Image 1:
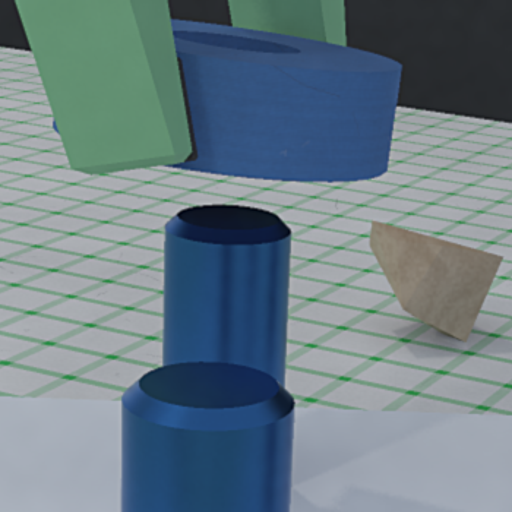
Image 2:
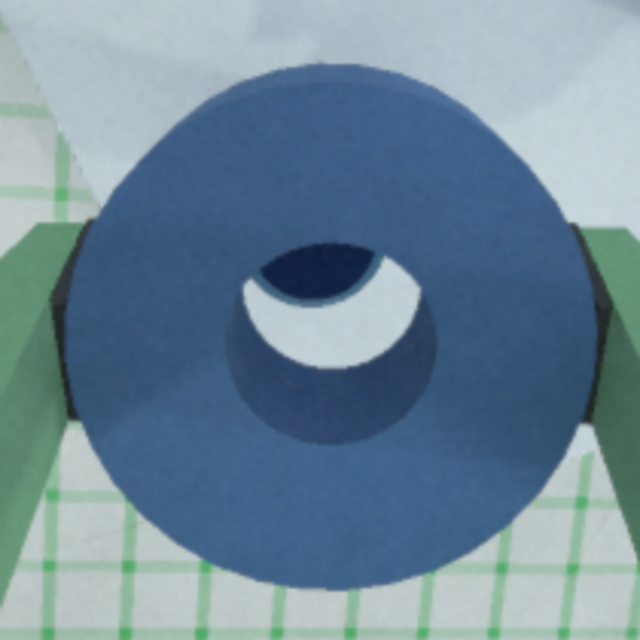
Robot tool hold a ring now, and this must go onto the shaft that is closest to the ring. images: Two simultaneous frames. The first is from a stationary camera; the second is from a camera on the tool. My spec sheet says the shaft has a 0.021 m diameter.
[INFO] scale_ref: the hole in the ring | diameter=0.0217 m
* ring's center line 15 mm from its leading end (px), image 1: (232, 54)
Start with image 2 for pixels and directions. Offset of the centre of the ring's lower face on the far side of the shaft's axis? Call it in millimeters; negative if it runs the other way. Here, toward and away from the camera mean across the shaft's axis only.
1.0
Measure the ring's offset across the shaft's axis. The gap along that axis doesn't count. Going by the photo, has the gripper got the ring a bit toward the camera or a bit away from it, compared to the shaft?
A bit away from the camera, 1.0 mm.
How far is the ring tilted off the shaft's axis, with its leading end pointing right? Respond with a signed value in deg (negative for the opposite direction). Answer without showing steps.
4
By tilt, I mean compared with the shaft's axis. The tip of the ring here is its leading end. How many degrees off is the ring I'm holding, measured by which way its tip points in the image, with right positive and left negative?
4°
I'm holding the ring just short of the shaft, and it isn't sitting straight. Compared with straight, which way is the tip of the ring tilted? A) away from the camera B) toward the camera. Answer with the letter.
A
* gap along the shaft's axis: 11.8 mm
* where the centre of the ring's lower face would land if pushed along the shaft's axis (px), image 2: (324, 247)
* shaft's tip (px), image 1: (228, 216)
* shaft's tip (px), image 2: (314, 241)
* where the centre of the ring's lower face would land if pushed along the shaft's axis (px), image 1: (220, 217)
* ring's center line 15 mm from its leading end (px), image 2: (331, 336)
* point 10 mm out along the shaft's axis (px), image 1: (230, 157)
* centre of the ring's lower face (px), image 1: (222, 147)
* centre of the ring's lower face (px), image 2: (331, 283)
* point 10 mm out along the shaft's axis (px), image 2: (319, 271)
